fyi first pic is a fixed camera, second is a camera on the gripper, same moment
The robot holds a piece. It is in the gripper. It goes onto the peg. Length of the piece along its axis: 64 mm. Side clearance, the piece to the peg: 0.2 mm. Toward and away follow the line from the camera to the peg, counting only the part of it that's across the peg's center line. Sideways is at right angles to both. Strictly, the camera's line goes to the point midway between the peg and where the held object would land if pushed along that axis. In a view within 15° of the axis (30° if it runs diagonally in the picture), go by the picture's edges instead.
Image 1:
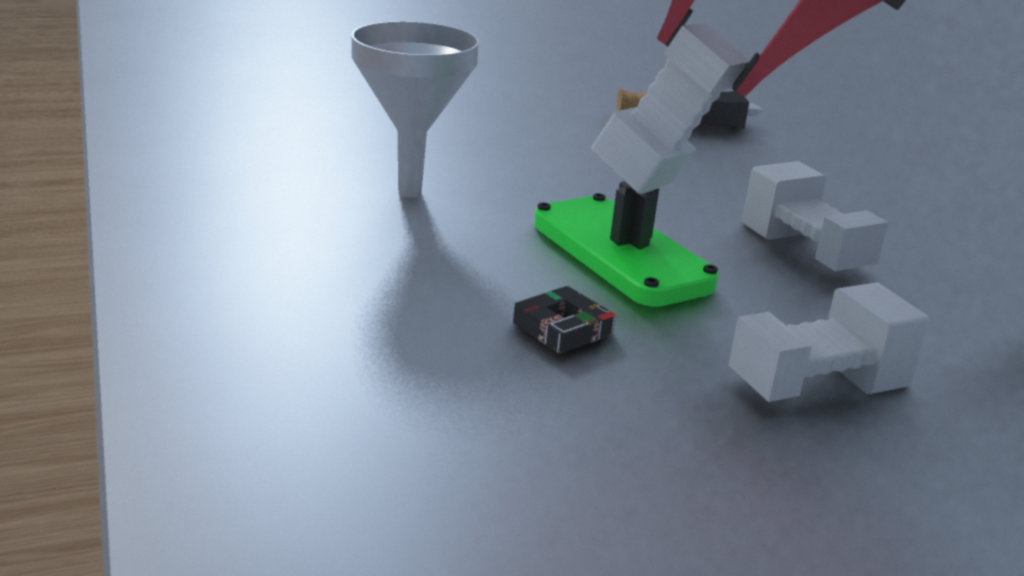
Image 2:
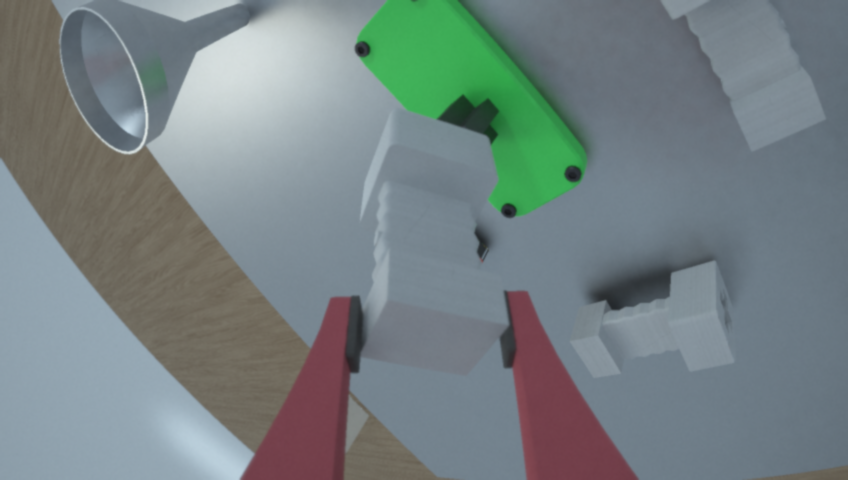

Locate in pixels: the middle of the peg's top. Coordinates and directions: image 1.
(638, 185)
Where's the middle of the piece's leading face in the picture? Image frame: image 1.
(631, 165)
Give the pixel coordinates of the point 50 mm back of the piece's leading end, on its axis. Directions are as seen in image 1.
(697, 72)
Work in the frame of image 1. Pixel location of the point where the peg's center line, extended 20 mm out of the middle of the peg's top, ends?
(644, 141)
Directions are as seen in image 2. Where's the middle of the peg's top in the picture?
(448, 151)
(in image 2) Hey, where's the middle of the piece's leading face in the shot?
(425, 162)
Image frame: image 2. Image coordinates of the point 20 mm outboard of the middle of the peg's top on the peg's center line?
(421, 184)
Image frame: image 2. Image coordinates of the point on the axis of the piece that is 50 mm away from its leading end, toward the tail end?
(429, 290)
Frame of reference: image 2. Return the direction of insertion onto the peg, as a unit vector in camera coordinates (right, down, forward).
[0.41, -0.59, 0.69]
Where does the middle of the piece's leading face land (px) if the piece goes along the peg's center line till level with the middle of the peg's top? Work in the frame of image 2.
(436, 149)
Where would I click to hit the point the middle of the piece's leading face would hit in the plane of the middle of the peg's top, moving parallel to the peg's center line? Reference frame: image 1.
(629, 184)
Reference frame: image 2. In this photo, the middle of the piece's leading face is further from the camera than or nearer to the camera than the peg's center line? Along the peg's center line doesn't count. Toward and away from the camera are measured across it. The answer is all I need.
Further
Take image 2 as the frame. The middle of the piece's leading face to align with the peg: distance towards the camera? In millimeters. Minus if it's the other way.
2.6
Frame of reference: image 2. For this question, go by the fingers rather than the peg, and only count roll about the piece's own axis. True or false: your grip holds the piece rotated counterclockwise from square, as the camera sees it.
False
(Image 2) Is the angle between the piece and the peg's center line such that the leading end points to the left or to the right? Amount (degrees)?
Left, 23°
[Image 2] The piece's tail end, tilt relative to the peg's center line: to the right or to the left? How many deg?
Right, 23°
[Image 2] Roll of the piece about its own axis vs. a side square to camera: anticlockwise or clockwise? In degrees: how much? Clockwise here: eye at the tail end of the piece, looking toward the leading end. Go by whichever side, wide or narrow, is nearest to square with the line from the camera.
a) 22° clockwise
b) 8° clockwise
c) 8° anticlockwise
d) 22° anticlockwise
a
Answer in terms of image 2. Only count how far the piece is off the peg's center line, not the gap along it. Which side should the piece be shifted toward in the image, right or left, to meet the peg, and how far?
Right, 3.1 mm
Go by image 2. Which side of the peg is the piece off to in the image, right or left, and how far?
Left, 3.1 mm
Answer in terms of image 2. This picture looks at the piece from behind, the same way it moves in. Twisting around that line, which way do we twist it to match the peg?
Clockwise.
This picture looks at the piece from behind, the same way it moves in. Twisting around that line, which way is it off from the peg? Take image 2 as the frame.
Counterclockwise.
